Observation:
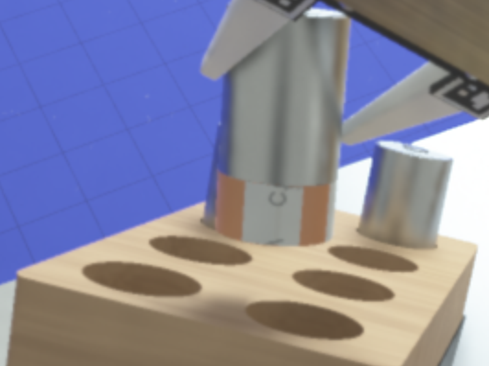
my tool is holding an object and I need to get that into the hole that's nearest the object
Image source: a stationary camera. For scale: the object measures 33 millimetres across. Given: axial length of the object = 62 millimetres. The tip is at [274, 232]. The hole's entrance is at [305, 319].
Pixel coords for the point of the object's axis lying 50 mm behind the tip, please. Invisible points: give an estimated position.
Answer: [286, 51]

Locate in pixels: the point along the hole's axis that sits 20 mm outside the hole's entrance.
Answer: [318, 251]

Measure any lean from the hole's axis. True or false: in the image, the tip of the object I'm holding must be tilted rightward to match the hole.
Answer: False

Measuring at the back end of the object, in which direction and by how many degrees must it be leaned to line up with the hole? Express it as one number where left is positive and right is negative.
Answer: -6.0°

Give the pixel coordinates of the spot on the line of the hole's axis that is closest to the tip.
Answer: [319, 243]

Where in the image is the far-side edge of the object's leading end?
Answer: [277, 219]

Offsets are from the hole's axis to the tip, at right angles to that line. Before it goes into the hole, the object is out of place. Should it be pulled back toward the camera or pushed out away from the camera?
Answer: Pulled back

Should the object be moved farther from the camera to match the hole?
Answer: No

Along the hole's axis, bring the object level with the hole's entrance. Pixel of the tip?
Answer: [260, 308]

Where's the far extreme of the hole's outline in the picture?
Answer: [306, 303]

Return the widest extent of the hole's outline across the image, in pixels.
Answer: 121 px

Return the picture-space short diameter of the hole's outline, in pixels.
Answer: 33 px
